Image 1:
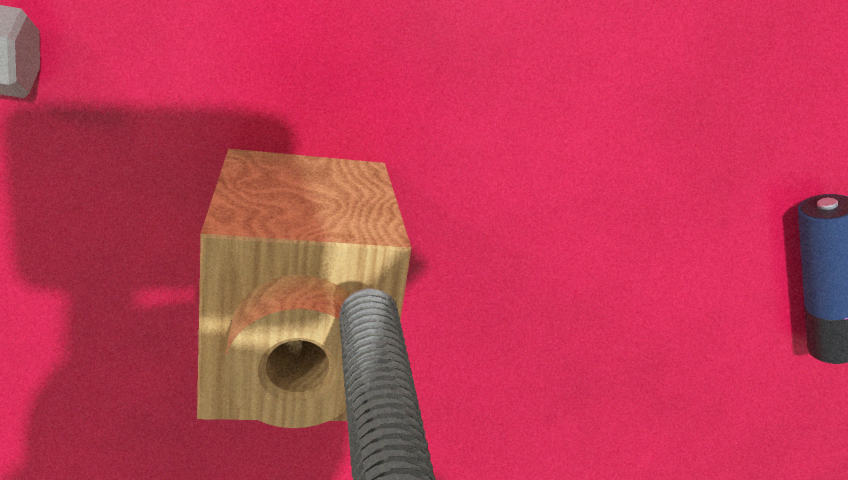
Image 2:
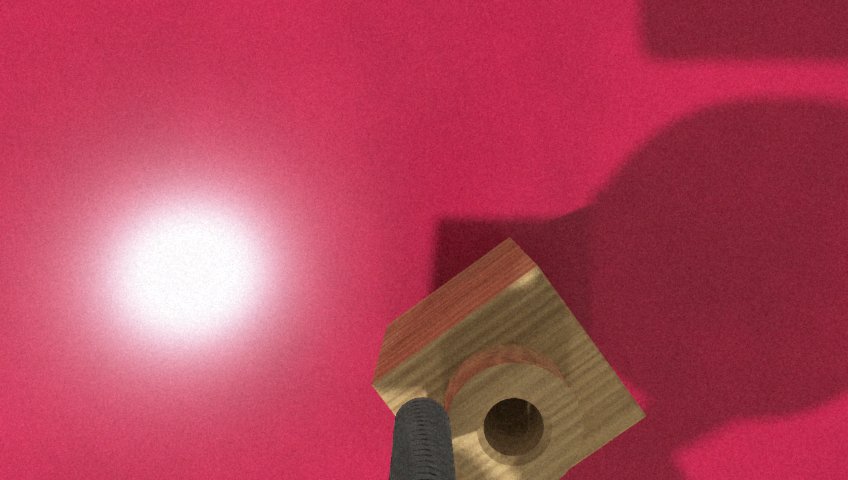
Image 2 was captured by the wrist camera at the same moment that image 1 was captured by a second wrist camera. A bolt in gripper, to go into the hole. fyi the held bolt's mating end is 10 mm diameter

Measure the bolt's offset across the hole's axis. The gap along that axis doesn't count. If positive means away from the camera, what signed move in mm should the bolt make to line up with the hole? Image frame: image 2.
+3.6 mm
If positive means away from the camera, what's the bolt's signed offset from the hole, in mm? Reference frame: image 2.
-3.6 mm
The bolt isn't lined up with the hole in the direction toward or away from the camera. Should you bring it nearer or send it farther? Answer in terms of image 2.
Farther
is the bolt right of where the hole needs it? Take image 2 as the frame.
no
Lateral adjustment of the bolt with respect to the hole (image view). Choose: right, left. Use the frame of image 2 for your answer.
Right
